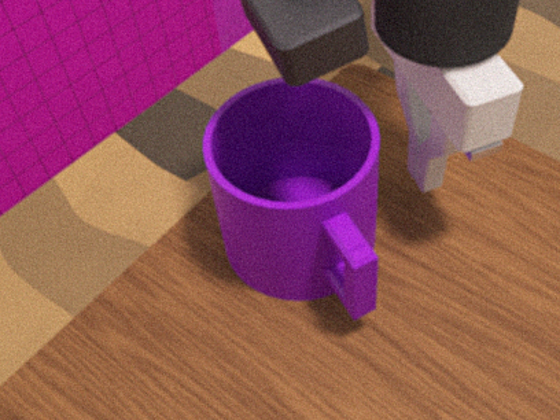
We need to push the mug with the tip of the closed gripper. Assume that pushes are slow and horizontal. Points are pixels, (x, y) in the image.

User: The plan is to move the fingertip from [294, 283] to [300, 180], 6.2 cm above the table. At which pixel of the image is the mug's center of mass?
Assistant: [302, 206]

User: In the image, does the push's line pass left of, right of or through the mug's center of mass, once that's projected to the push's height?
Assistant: Through it

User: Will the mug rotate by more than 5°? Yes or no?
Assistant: No
